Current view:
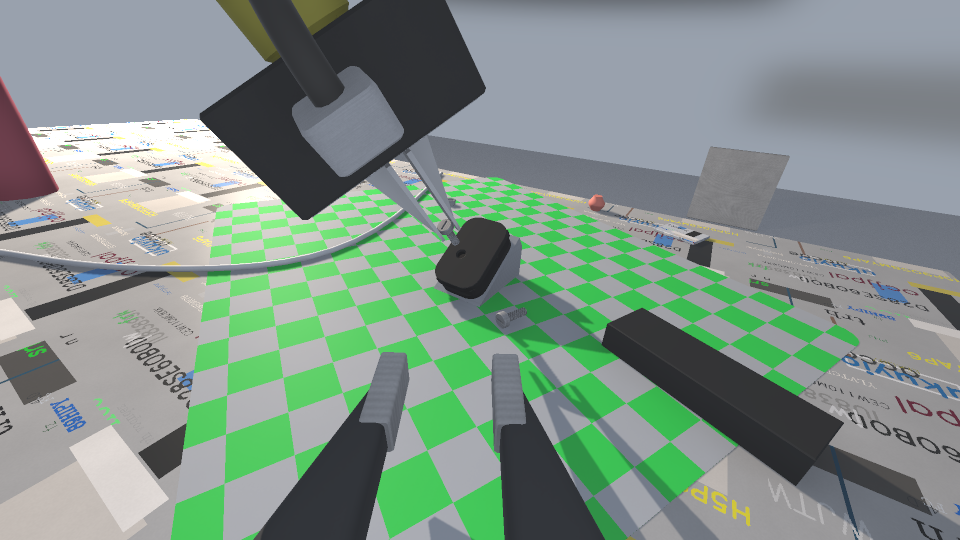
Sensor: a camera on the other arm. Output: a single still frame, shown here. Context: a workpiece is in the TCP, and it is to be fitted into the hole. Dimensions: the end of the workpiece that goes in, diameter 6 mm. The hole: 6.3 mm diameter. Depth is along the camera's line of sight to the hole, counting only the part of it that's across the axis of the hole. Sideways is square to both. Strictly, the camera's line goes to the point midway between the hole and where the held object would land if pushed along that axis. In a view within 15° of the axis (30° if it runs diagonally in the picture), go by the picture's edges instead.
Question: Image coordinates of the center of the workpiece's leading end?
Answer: (455, 242)

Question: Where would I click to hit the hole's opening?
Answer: (461, 253)

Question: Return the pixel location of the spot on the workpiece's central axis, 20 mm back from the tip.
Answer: (445, 226)

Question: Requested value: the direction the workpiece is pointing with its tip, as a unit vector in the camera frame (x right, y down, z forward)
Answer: [0.32, 0.49, 0.81]

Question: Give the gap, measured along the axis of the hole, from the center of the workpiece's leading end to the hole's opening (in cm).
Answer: 1.2 cm

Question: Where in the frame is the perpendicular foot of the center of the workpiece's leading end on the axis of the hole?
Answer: (456, 245)

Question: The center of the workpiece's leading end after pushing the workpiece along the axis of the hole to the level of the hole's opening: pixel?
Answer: (460, 251)

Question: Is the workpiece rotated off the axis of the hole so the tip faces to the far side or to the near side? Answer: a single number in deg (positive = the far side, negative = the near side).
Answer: 0

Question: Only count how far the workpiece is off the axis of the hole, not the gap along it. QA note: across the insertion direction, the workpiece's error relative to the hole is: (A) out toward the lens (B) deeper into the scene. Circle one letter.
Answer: B

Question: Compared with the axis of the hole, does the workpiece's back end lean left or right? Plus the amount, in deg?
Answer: left, 4°

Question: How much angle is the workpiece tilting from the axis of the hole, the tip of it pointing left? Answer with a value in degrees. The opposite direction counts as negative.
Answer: -4
